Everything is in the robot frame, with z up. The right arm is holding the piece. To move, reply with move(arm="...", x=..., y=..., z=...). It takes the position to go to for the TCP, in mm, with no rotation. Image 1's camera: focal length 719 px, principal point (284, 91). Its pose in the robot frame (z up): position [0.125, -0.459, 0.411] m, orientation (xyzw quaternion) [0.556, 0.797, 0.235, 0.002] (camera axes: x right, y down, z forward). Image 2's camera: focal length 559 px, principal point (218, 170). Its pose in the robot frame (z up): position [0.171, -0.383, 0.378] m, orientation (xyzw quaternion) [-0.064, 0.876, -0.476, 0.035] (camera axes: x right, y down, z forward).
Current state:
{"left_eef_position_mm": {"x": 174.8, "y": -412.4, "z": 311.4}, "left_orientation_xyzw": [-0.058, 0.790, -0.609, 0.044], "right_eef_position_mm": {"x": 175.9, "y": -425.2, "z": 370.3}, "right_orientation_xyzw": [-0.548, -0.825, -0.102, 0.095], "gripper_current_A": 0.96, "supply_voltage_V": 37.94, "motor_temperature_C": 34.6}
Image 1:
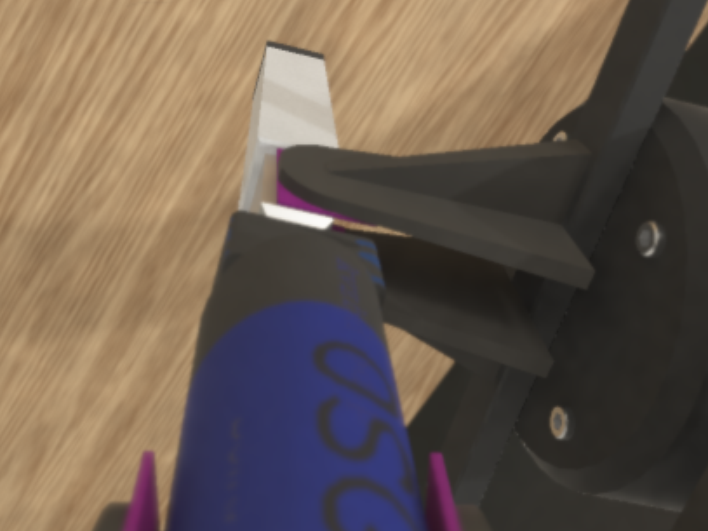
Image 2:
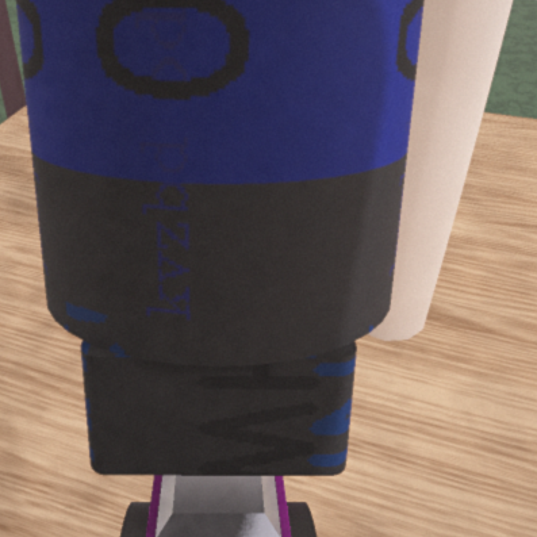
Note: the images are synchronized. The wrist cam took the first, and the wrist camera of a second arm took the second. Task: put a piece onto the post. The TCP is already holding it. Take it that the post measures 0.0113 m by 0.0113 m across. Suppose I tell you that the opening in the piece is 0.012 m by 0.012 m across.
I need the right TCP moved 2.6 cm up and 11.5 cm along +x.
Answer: move(arm="right", x=290.9, y=-425.2, z=396.3)
